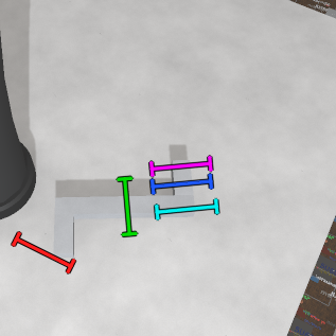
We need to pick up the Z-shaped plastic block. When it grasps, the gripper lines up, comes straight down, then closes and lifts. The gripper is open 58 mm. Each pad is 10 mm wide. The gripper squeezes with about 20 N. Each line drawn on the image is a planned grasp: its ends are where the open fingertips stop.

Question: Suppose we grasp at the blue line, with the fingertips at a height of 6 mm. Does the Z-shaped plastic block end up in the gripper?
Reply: Yes
